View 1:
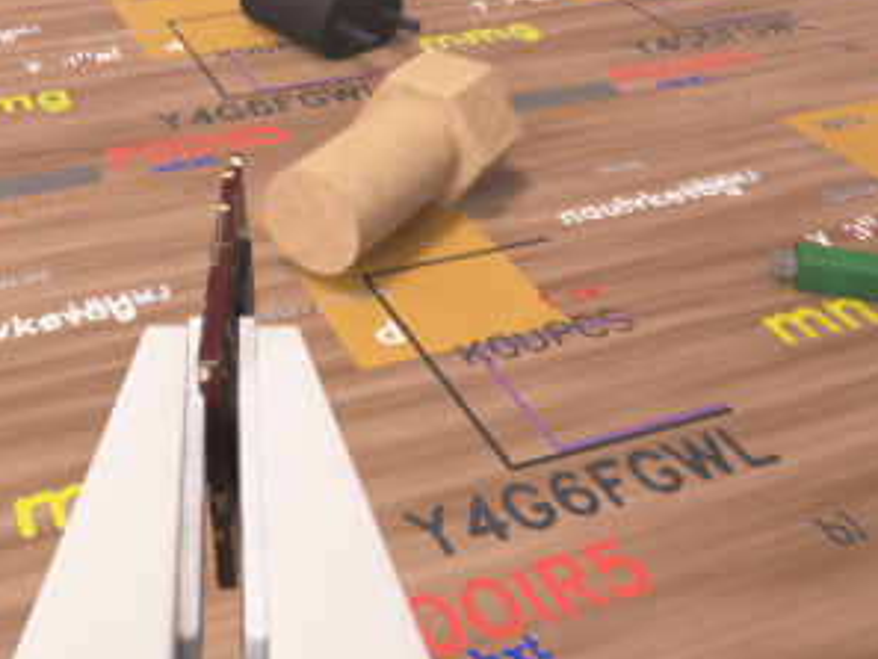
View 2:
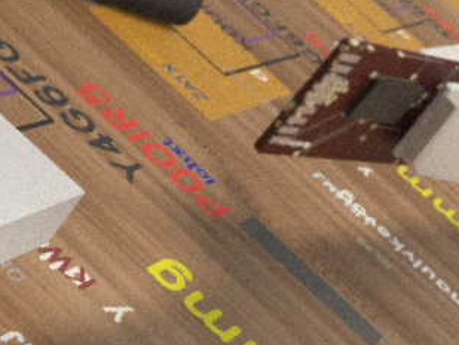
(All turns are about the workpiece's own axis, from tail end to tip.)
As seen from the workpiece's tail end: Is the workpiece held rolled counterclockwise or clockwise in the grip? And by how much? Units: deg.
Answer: Counterclockwise, 4.3°
